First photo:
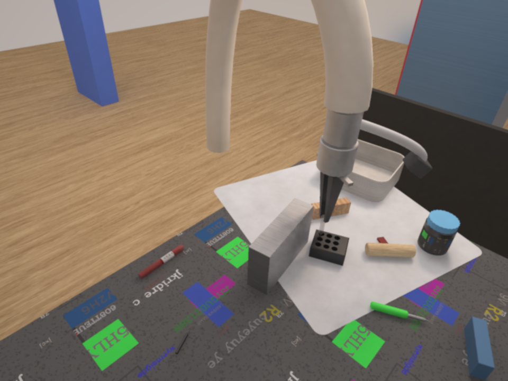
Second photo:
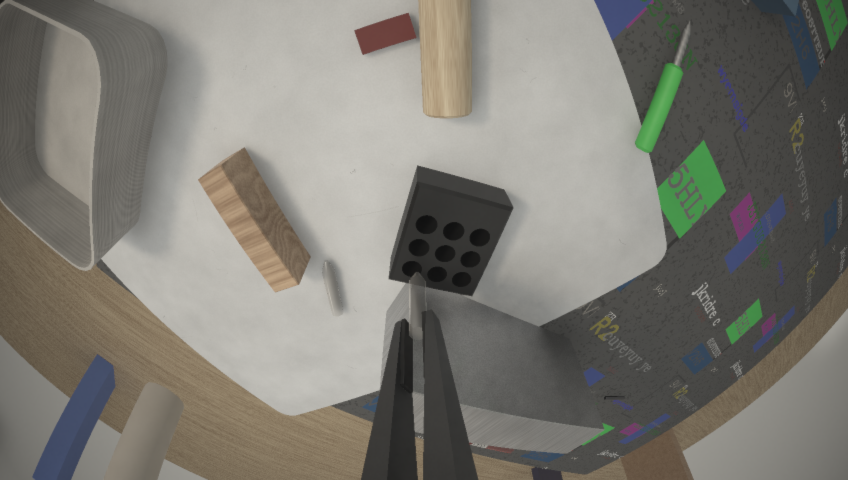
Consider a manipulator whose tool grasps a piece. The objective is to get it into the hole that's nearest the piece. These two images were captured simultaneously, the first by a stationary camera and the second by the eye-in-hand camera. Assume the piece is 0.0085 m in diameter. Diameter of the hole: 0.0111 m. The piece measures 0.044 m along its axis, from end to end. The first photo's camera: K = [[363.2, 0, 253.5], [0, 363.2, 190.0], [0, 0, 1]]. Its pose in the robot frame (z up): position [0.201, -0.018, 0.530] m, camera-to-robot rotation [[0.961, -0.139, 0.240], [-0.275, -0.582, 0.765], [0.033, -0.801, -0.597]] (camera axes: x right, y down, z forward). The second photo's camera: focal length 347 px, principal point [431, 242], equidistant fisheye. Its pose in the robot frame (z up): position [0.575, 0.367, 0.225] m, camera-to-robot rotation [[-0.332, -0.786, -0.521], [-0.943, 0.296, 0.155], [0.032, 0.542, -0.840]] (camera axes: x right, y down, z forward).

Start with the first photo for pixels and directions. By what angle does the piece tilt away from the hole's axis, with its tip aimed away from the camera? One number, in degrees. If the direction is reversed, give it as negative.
1

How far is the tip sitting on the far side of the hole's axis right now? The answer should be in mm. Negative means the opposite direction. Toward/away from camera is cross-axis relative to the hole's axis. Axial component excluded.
-3.2

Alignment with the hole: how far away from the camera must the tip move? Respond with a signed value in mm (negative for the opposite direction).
3.2

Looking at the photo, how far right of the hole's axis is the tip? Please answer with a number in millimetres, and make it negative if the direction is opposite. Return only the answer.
-1.6
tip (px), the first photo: [320, 234]
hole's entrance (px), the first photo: [321, 233]
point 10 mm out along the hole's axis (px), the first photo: [322, 229]
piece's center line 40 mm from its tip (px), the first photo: [323, 217]
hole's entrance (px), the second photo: [411, 269]
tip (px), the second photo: [417, 273]
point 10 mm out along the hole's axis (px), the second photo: [411, 280]
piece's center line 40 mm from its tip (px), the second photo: [418, 326]
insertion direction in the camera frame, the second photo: [-0.03, -0.54, 0.84]
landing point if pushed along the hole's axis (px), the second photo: [417, 272]
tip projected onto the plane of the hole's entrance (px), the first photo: [320, 234]

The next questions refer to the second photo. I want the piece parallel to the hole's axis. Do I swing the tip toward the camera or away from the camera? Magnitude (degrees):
0°

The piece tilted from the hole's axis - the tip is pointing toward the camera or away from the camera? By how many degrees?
0°

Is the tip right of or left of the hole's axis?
right

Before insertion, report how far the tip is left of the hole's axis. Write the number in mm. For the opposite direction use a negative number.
-2.9
